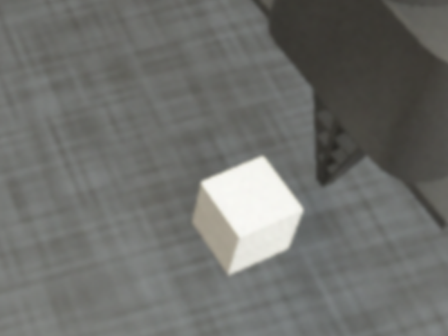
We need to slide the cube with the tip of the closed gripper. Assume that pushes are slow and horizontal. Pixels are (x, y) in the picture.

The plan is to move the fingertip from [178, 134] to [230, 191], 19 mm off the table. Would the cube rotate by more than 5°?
No.
